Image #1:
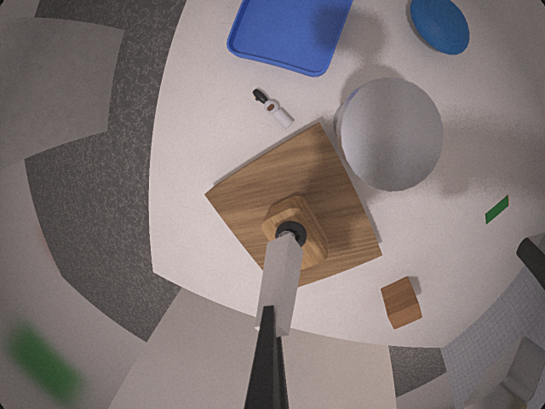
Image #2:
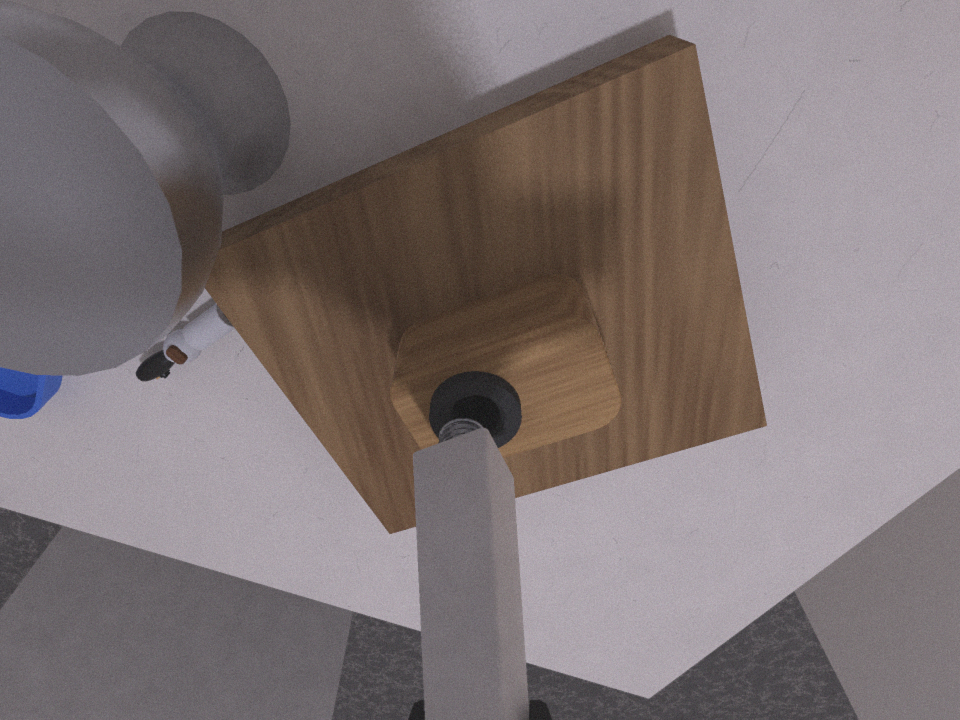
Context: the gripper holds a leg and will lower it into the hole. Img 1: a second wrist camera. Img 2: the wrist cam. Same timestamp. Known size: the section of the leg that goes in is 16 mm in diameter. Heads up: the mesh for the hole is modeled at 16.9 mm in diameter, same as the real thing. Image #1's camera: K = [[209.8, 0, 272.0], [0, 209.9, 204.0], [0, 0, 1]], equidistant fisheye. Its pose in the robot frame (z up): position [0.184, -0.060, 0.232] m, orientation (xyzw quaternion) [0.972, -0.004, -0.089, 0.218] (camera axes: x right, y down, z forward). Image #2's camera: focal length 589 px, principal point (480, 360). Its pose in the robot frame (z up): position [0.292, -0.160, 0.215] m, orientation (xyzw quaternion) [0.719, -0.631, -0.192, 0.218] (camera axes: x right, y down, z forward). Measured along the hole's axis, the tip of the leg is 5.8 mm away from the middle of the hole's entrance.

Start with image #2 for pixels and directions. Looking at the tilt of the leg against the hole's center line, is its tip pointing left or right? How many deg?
Left, 3.5°

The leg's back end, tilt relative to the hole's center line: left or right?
Right

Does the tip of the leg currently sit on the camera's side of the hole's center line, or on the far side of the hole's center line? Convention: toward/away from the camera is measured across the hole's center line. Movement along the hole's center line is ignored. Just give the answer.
Far side

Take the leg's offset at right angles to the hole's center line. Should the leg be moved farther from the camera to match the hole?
No

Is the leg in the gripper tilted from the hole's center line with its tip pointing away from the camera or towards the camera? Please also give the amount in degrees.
Away, 1.0°
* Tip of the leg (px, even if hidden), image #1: (286, 237)
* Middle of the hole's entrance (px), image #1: (290, 237)
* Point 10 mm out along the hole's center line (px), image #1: (289, 243)
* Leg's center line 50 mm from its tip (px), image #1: (280, 277)
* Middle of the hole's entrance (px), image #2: (475, 418)
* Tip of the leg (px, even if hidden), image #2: (462, 435)
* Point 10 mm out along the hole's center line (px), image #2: (475, 438)
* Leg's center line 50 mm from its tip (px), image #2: (469, 562)
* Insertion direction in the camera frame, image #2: [0.00, -0.56, 0.83]
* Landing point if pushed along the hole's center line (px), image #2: (462, 424)
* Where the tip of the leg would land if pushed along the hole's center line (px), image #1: (287, 233)

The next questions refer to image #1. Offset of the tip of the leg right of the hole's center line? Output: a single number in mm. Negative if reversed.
-3.6

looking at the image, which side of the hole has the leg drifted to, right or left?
left
